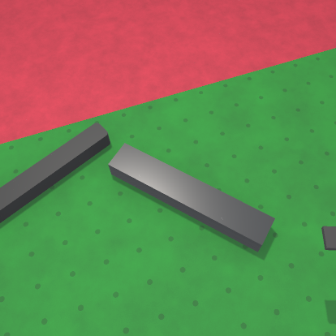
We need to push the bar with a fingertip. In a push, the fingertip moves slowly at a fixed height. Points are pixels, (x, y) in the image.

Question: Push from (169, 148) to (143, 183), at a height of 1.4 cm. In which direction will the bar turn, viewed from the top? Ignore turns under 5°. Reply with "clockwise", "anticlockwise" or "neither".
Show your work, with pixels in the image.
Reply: In the image, it goes mostly down.
The center of mass is at (188, 194).
The push's line passes left of the center of mass.
Pushing down, left of the center of mass, turns it counterclockwise.
Answer: anticlockwise
